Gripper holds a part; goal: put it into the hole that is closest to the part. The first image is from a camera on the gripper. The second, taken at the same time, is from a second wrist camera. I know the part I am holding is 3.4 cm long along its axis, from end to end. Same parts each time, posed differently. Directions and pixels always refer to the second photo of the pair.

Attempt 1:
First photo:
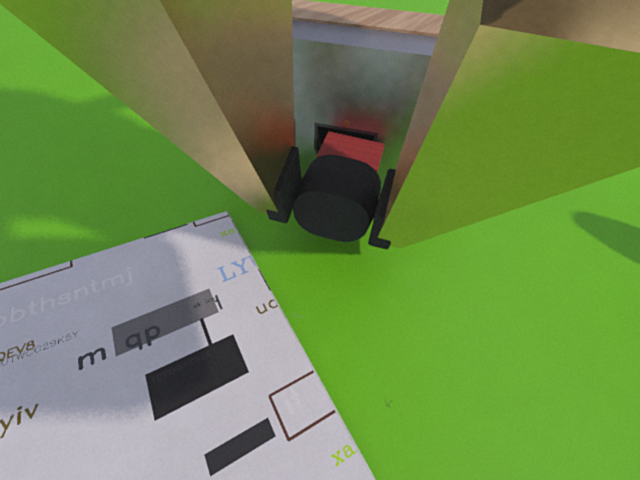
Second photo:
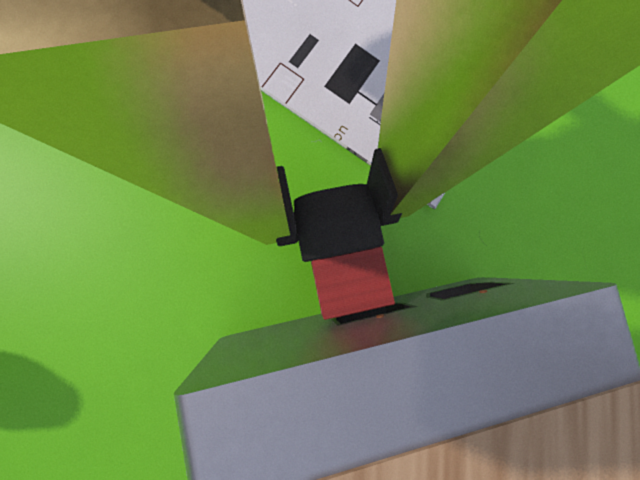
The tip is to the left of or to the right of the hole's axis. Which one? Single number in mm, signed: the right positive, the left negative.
-3.9

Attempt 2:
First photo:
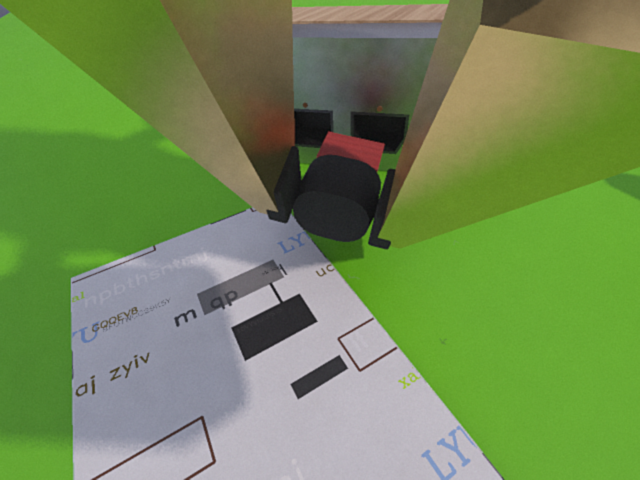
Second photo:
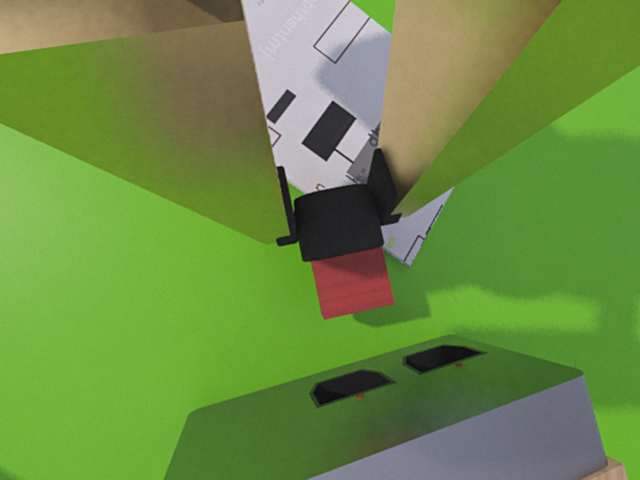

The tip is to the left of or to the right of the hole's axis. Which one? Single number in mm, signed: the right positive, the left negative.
+6.5

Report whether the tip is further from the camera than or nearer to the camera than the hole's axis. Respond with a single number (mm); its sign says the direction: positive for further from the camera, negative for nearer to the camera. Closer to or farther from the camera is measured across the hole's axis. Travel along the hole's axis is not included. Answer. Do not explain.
-0.1

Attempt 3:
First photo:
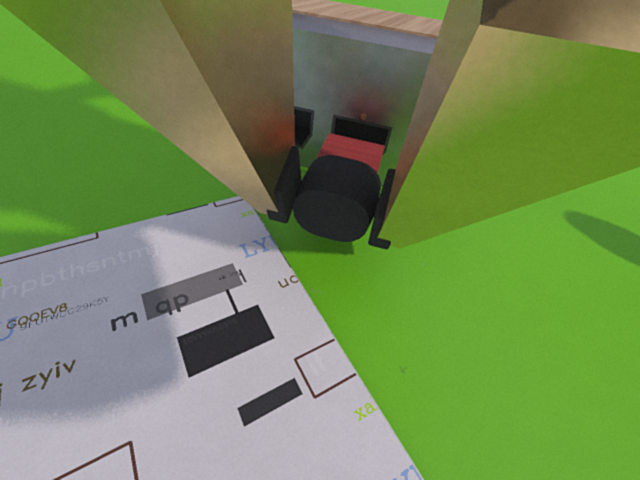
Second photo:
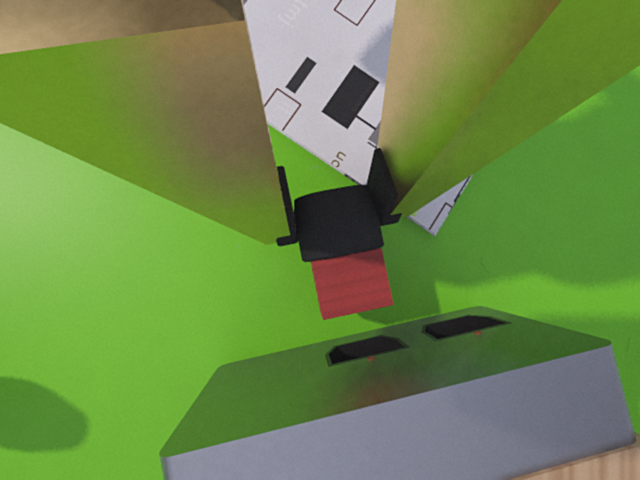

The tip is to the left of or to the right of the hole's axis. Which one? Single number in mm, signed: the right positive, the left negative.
-0.2

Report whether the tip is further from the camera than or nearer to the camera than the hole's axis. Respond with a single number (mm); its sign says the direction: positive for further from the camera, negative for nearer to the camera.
0.0
